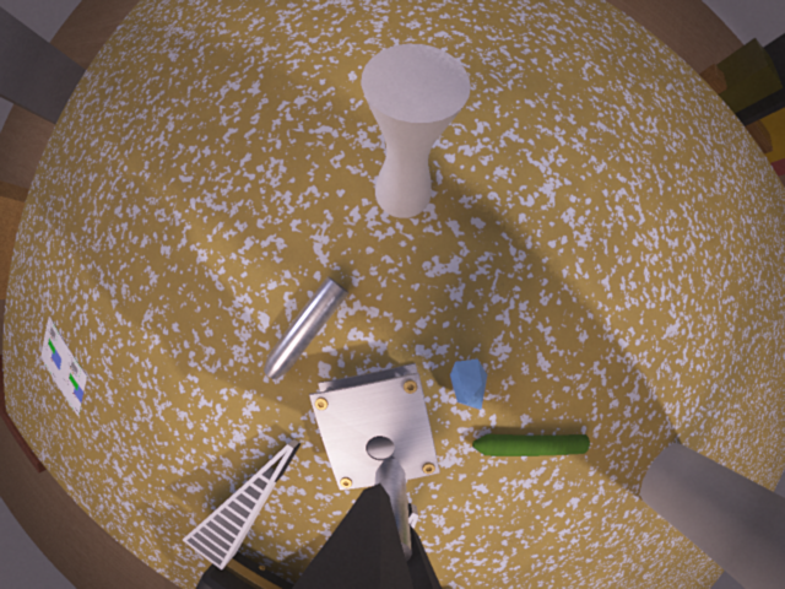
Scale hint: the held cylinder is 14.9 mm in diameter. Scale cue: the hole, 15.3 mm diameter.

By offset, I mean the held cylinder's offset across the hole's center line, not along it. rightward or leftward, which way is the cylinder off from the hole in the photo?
rightward
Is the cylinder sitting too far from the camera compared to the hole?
Yes
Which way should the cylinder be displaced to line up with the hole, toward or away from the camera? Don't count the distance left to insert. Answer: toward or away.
toward
